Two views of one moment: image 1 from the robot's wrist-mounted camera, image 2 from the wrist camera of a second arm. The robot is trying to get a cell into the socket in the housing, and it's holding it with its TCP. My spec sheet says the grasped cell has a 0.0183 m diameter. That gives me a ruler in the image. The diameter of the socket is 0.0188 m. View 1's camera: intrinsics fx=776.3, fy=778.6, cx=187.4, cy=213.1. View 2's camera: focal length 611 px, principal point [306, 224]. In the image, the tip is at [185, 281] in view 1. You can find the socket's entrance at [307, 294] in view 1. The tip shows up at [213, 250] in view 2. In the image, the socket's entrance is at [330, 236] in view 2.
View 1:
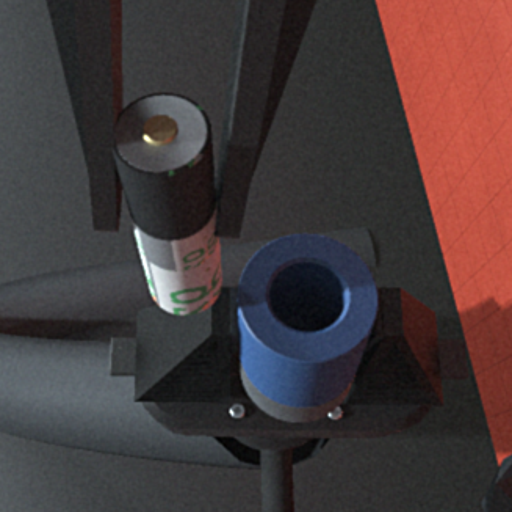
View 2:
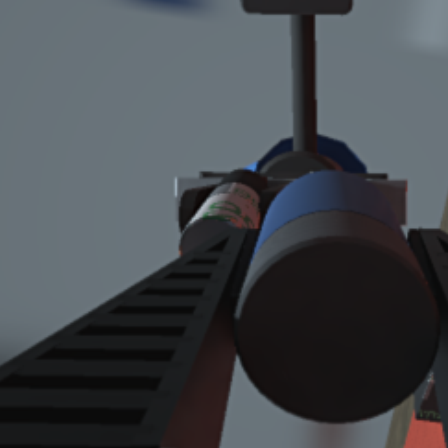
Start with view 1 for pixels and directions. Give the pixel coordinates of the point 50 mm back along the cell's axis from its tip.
[168, 176]

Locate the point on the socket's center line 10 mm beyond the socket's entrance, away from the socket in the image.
[310, 277]

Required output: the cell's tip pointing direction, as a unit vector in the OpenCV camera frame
[0.07, 0.49, 0.87]

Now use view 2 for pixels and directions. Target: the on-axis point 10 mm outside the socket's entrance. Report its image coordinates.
[329, 225]

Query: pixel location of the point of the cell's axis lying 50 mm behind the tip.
[238, 203]

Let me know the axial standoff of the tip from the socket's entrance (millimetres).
0 mm

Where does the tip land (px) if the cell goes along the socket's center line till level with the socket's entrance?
[213, 250]

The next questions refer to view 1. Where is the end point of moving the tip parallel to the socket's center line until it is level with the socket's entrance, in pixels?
[185, 282]

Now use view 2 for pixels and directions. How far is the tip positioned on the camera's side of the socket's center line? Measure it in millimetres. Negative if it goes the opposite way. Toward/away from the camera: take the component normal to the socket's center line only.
-11

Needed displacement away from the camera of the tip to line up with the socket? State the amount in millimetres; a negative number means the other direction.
-11

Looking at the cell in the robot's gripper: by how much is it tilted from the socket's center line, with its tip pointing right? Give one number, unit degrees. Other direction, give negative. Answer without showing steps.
0

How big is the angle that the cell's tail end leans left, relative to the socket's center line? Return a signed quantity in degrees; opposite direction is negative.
0

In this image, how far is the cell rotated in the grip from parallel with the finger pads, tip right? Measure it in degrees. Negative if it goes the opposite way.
7

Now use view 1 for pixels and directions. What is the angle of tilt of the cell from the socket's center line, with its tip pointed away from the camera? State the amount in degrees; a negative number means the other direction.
0

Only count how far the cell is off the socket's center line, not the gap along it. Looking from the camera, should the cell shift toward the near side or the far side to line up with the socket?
Near side

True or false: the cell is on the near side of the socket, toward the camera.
False

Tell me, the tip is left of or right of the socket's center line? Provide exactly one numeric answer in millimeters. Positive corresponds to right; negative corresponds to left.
-30

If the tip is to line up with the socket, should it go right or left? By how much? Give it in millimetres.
Right, 30 mm
